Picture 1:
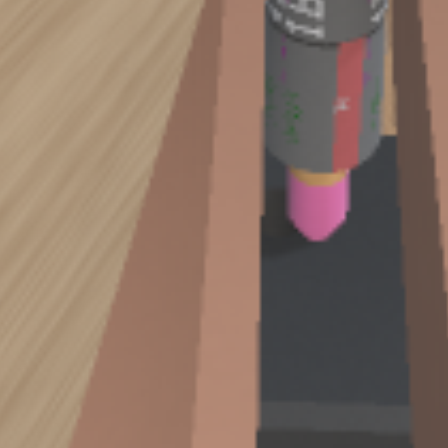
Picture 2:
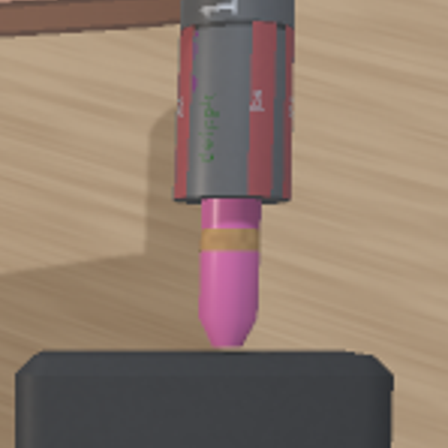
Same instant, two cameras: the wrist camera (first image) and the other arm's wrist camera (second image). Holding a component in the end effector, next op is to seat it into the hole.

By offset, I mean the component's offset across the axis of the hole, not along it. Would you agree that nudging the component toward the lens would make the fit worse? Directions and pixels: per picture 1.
Yes
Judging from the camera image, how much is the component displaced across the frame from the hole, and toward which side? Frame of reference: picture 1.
3 mm toward the right
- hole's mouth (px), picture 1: (278, 211)
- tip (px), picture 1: (315, 228)
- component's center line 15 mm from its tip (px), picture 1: (321, 108)
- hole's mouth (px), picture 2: (248, 352)
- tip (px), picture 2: (227, 346)
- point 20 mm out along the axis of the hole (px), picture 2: (252, 128)
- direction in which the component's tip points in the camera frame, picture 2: [-0.01, 0.99, 0.11]
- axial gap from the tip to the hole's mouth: 1 mm
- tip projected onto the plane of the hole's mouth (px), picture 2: (227, 353)
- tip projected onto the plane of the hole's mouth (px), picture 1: (315, 232)
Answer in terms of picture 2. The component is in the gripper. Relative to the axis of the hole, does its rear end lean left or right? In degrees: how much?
1 deg right
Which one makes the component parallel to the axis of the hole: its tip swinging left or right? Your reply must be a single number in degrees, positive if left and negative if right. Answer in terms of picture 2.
-1
